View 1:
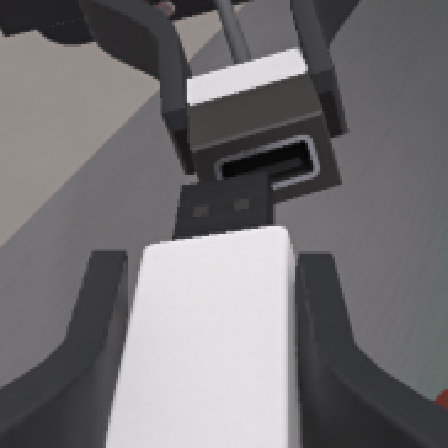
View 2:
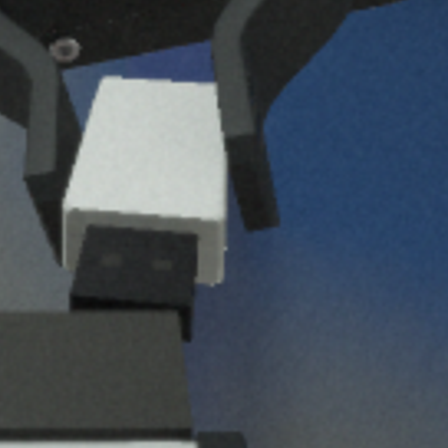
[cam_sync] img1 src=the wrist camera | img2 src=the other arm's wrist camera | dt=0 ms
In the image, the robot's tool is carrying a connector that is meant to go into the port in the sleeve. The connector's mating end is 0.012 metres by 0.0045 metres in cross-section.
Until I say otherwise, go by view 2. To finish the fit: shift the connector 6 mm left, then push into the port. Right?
Not yet. Swing the connector's back end 9.2° left and 7.7° toward the camera, pivoting on its tip. Then make that move, and push it straight in.
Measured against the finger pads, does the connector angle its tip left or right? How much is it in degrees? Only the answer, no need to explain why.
Left, 3.6°
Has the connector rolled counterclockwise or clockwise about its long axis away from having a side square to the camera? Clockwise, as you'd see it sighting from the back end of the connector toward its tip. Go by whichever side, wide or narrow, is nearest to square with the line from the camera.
Clockwise
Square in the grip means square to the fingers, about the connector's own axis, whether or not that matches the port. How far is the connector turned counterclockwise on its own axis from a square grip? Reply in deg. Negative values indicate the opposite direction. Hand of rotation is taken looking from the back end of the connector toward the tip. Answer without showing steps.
14.5
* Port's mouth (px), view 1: (267,168)
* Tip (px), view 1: (228,190)
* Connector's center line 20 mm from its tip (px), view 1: (216,317)
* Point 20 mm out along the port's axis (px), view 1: (286,260)
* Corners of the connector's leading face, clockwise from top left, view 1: (180,184), (268,170), (275,197), (188,211)
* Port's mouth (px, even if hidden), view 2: (71,357)
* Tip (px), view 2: (130,318)
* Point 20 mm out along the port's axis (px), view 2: (69,213)
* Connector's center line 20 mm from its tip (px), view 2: (148,205)
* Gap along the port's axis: 4 mm
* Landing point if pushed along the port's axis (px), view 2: (132,350)
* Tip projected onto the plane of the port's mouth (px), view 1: (226,174)
